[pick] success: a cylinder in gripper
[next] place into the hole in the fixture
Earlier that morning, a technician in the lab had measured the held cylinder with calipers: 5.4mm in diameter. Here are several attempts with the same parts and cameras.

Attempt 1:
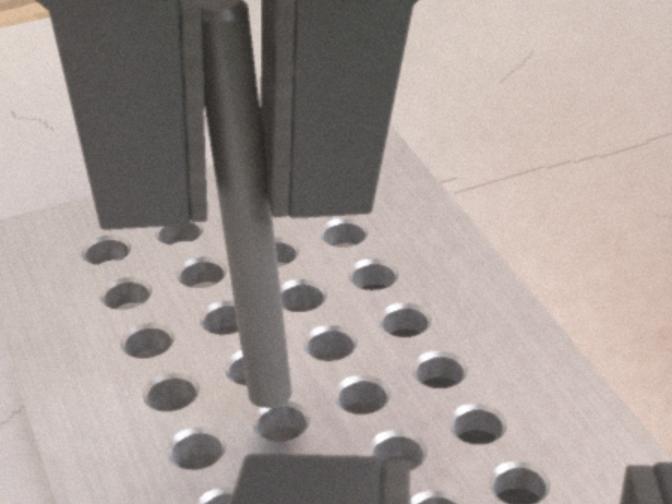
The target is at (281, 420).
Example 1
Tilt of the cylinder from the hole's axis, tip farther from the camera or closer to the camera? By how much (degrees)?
0°
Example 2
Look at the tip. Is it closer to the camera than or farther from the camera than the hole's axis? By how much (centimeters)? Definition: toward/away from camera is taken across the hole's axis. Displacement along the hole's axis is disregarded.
Farther, 0.1 cm
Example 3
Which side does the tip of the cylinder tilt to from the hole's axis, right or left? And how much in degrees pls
0°
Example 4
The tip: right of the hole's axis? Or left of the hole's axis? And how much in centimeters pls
Left, 0.1 cm

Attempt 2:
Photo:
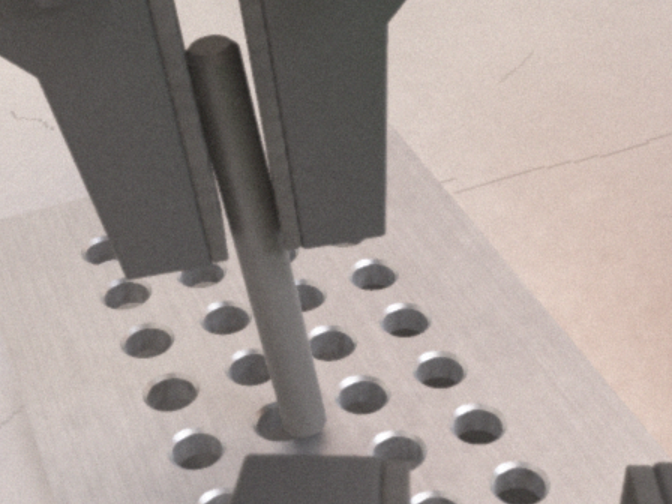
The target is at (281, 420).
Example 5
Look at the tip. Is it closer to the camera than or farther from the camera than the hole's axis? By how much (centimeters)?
Closer, 0.2 cm
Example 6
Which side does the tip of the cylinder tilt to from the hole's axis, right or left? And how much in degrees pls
Right, 6°
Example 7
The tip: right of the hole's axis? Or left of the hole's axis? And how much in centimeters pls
Right, 0.3 cm

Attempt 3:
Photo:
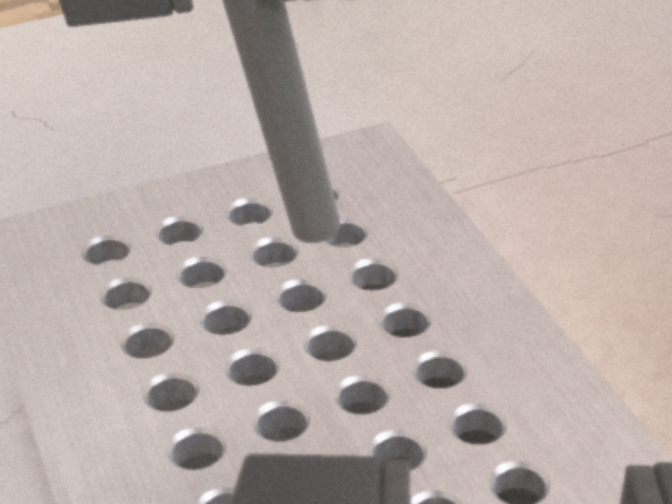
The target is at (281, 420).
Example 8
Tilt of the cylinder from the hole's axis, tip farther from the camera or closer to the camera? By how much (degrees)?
Farther, 5°
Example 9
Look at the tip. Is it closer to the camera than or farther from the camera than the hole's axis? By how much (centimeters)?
Farther, 0.1 cm
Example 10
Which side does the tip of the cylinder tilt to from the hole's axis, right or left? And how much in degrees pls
Right, 8°
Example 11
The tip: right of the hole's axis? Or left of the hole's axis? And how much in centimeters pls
Right, 0.7 cm

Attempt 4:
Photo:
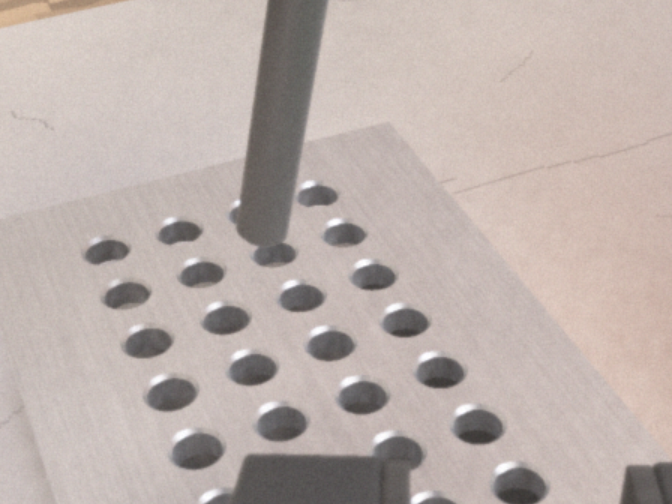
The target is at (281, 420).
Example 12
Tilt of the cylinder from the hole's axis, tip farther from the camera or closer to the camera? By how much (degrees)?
Closer, 1°
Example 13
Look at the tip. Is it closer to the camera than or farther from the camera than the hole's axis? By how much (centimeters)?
Closer, 0.2 cm
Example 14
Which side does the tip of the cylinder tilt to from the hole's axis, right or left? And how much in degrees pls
Left, 13°
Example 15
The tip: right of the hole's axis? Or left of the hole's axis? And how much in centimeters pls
0.0 cm

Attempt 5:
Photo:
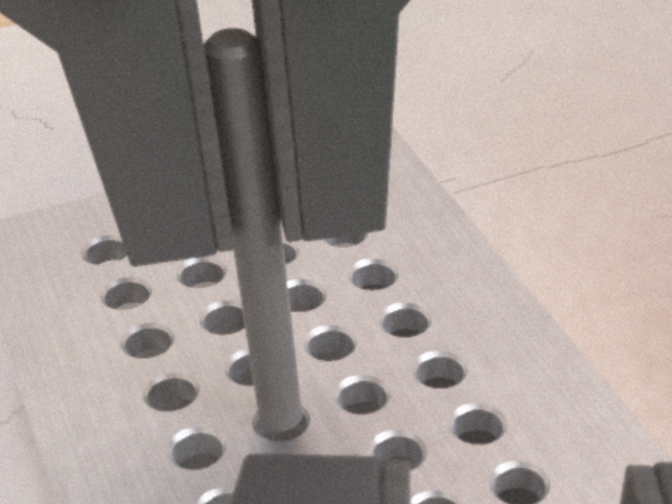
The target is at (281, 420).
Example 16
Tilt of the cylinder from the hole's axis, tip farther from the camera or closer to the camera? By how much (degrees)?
0°
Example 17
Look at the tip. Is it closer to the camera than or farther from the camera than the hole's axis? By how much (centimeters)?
0.0 cm
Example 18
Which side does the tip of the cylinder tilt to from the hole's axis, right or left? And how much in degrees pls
0°
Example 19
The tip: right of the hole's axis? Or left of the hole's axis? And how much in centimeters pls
0.0 cm

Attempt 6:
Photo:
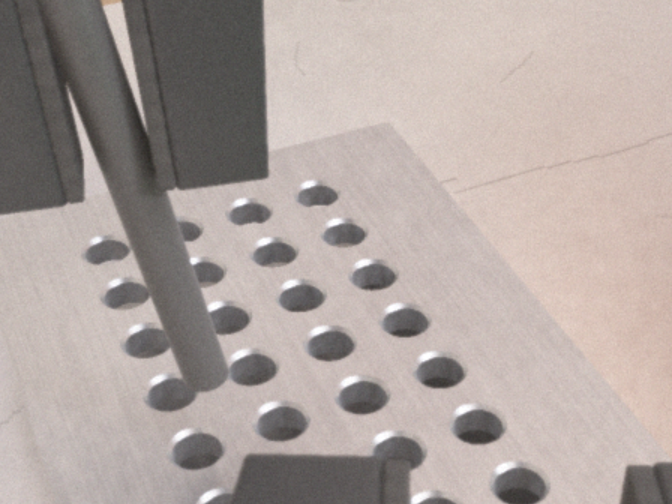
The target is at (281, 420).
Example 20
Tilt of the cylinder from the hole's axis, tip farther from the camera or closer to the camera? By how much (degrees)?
Farther, 2°
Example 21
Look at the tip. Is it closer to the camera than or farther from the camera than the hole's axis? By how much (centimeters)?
0.0 cm
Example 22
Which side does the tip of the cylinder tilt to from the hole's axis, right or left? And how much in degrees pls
Right, 7°
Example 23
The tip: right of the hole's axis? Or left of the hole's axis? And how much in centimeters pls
Left, 0.8 cm

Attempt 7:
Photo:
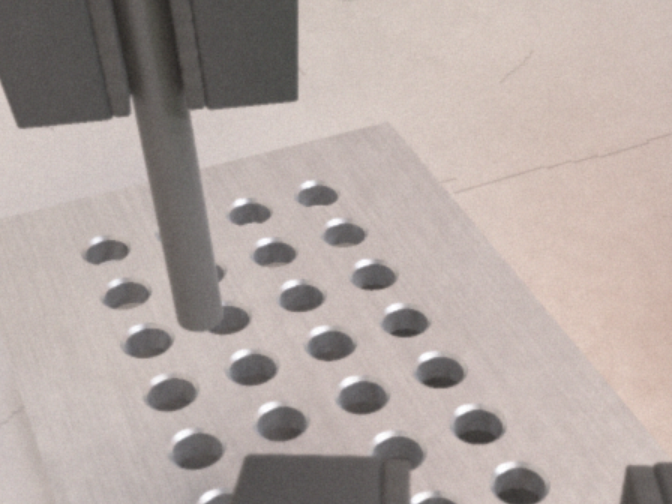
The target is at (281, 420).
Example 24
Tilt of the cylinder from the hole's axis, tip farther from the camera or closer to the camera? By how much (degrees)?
0°
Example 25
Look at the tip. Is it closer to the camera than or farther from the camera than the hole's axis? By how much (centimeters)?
Farther, 0.4 cm
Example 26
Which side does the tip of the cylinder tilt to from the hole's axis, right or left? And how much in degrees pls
0°
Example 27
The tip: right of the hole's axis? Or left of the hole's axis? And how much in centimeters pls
Left, 0.8 cm

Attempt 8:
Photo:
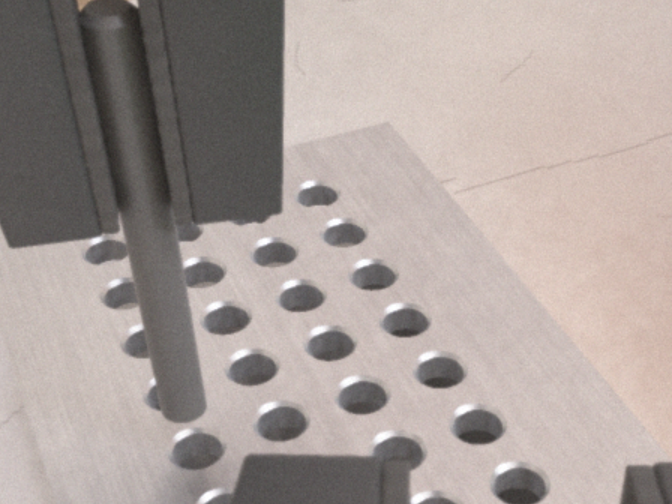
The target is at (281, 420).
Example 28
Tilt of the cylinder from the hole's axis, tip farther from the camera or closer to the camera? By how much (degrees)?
Farther, 1°
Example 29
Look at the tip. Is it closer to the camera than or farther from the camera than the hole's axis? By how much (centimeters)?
Closer, 0.1 cm
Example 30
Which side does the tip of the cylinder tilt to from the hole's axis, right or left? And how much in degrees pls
Left, 1°
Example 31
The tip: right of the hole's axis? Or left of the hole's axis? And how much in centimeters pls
Left, 1.1 cm
